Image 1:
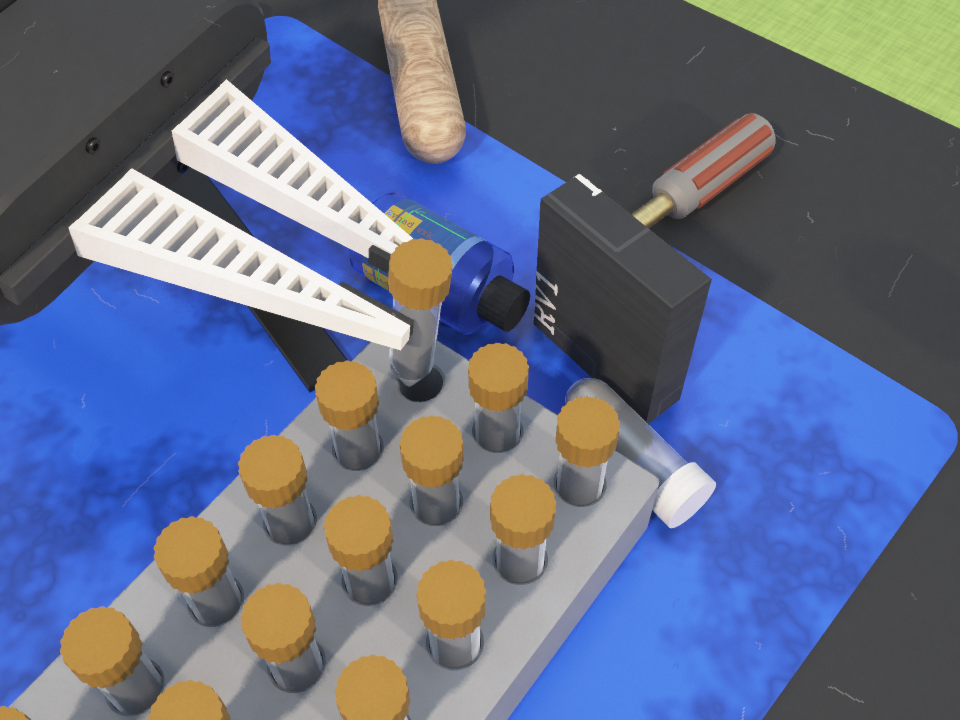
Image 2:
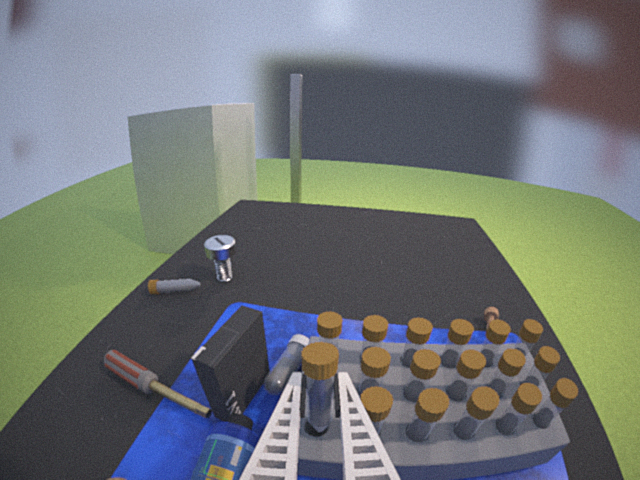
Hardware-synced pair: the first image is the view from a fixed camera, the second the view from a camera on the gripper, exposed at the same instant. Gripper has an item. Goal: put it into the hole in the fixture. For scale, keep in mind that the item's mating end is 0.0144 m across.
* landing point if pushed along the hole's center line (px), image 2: (320, 430)
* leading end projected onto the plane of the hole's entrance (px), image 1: (409, 382)
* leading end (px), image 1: (409, 381)
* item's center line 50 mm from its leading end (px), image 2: (320, 374)
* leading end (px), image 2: (320, 429)
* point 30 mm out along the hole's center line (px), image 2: (317, 400)
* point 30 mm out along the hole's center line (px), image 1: (415, 327)
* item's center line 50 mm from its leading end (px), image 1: (418, 294)
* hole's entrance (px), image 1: (420, 381)
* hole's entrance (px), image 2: (316, 426)
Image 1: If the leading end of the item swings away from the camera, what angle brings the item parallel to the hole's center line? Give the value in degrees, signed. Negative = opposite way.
-3
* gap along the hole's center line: 0.000 m
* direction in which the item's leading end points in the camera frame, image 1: [-0.11, 0.53, 0.84]
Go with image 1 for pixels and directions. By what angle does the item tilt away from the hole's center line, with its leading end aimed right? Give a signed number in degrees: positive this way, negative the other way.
-6
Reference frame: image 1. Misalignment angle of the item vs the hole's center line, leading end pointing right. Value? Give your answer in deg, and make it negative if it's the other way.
-6
